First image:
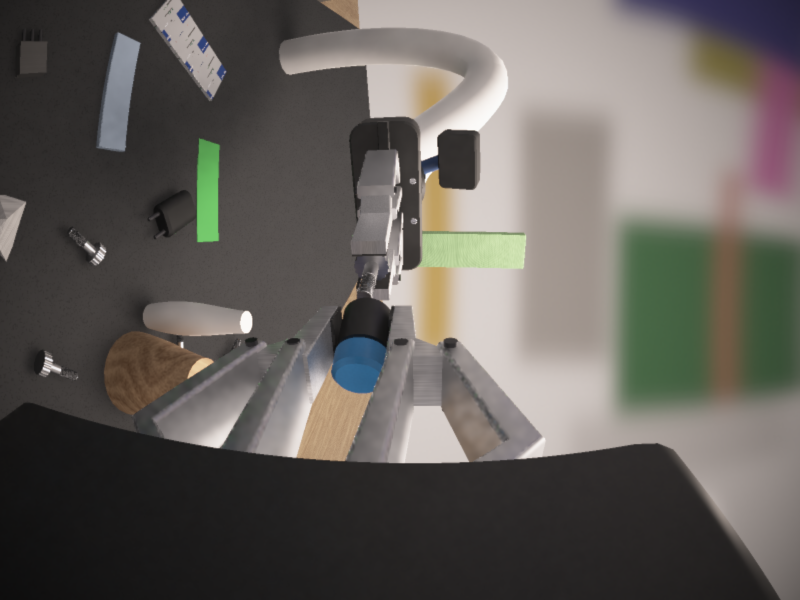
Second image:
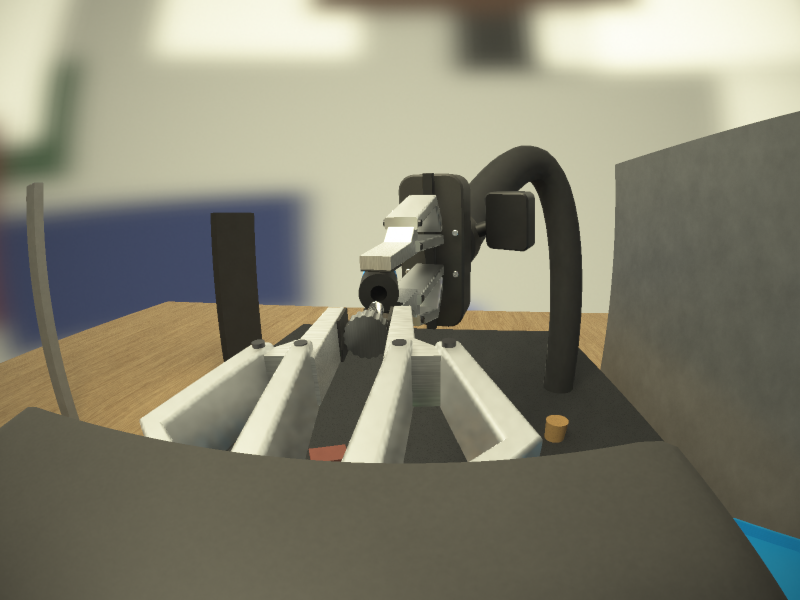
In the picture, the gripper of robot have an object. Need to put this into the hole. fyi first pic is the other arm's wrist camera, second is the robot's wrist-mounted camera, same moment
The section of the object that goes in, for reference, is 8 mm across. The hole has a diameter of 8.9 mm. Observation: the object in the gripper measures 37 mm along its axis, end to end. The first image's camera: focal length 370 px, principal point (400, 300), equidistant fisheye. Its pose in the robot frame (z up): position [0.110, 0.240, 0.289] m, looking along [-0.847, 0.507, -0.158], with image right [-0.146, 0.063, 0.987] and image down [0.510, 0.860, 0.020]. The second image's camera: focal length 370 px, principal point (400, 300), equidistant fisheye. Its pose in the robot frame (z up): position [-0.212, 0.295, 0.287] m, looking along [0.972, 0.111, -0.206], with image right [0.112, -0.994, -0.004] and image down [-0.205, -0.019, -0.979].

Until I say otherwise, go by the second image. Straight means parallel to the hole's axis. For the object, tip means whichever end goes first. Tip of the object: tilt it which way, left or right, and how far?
5° to the left
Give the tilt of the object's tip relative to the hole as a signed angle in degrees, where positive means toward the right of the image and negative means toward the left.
+5°
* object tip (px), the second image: (376, 308)
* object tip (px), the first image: (364, 297)
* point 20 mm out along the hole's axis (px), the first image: (372, 289)
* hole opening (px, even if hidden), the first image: (368, 316)
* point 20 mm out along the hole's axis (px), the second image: (377, 305)
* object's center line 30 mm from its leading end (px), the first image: (371, 267)
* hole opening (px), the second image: (378, 293)
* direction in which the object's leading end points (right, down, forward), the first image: [-0.05, 0.56, -0.83]
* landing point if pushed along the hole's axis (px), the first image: (360, 318)
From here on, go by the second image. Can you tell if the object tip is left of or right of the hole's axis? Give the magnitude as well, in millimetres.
left, 0.6 mm
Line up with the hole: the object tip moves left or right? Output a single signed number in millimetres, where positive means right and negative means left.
0.6
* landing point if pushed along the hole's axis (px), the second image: (377, 299)
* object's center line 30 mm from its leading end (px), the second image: (368, 331)
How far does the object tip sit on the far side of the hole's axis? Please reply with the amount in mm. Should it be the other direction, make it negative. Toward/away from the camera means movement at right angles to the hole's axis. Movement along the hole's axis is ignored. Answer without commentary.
3.5
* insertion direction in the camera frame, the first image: [-0.03, 0.63, -0.78]
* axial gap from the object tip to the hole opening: 14.6 mm
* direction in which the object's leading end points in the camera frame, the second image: [0.05, -0.30, 0.95]
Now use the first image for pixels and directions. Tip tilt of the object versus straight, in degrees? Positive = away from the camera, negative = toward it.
-5°
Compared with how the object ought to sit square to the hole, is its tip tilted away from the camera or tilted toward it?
Toward it
